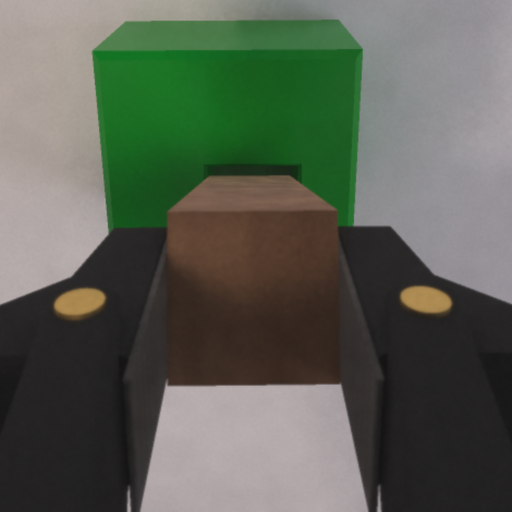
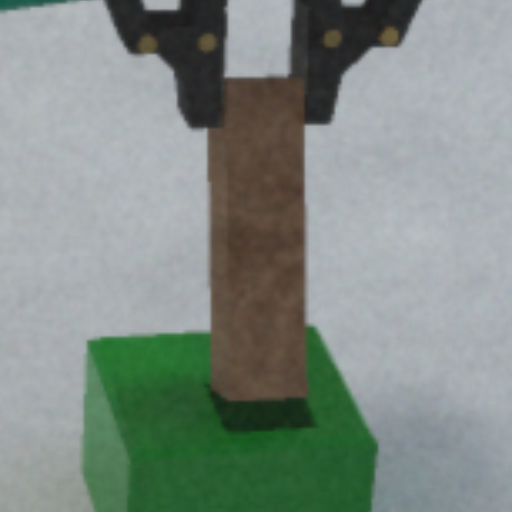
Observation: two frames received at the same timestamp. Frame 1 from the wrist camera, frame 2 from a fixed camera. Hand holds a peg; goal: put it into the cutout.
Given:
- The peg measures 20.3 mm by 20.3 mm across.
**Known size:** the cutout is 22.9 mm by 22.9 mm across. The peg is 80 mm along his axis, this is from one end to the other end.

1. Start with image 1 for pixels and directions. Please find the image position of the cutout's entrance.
[252, 208]
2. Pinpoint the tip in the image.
[249, 216]
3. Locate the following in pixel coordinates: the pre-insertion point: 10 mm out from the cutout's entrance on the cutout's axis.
[253, 227]
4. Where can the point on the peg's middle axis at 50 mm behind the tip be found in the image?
[251, 251]
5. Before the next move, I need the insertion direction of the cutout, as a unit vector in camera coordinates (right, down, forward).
[0.00, -0.31, 0.95]
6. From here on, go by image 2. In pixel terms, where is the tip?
[258, 392]
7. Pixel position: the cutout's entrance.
[260, 405]
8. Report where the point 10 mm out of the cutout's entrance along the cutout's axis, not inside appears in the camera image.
[263, 371]
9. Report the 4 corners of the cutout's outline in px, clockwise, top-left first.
[208, 385], [292, 379], [314, 425], [227, 431]
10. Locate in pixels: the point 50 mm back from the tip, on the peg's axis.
[256, 198]
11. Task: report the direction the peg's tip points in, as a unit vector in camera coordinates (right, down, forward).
[0.01, 0.99, 0.15]
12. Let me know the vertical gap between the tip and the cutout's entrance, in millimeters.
4.0 mm
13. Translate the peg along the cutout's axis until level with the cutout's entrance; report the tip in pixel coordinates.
[257, 405]
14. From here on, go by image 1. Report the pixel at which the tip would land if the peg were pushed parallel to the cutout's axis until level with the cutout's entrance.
[249, 208]
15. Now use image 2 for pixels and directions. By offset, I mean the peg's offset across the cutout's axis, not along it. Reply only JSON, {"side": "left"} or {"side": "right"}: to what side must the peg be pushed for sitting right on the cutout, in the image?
{"side": "right"}
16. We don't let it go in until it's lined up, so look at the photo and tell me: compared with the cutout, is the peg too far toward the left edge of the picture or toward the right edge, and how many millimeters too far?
Toward the left edge, 0.8 mm
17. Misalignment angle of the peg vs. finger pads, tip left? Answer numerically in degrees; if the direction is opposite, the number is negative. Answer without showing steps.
1
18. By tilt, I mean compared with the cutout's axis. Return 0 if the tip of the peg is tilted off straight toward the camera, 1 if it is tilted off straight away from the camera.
0
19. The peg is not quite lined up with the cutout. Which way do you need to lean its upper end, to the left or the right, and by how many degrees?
To the right, 5°
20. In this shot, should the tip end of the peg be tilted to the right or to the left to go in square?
It should be tilted to the left.
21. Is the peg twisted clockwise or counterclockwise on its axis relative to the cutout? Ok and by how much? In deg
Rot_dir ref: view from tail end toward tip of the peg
0°
